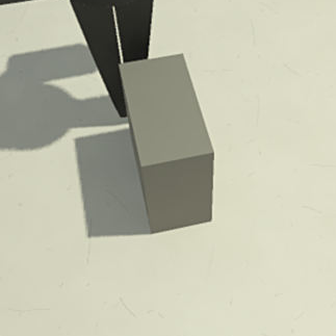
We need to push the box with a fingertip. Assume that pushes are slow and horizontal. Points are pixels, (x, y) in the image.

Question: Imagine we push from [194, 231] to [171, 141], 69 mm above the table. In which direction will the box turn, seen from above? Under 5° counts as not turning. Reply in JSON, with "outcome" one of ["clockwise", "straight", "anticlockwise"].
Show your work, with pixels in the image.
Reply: In the image, it goes mostly up.
The center of mass is at [166, 145]. Projected to the push's height, it's at [164, 117].
The push's line passes through the center of mass.
Pushing up, through the center of mass, slides it with almost no turn.
Answer: {"outcome": "straight"}
